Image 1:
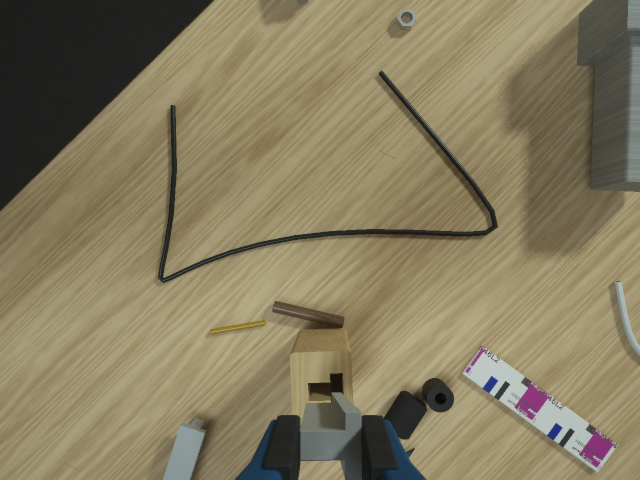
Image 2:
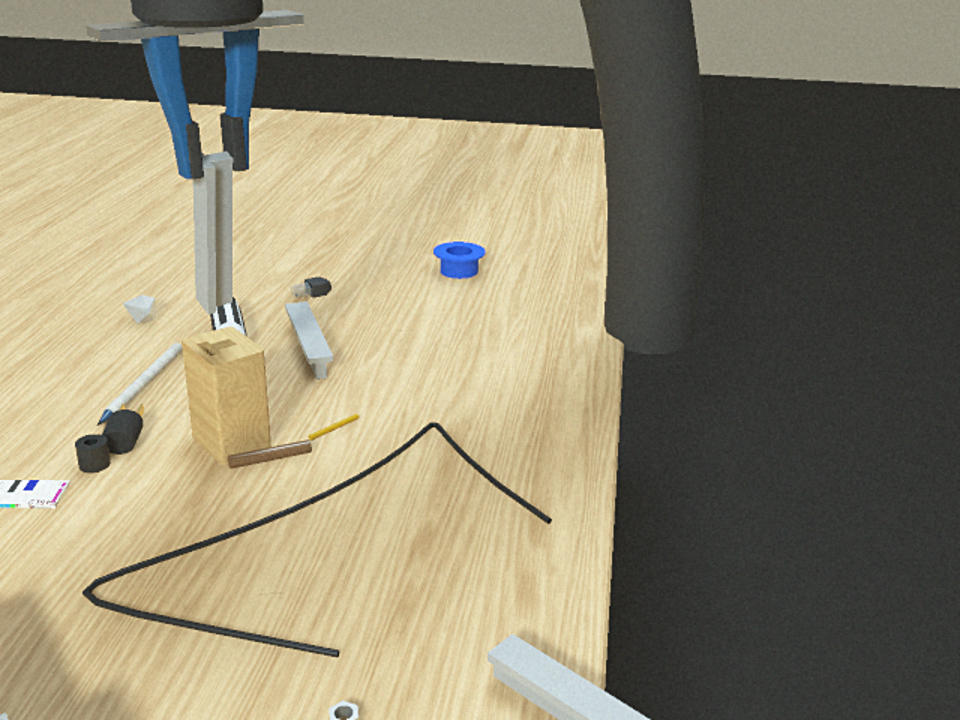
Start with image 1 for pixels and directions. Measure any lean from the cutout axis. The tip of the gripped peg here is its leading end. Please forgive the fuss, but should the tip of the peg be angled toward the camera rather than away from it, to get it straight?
Yes

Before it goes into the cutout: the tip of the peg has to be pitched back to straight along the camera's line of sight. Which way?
Toward the lens

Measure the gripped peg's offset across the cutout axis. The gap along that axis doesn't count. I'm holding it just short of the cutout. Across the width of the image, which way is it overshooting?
To the left.

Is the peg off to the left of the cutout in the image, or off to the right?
It's off to the left.
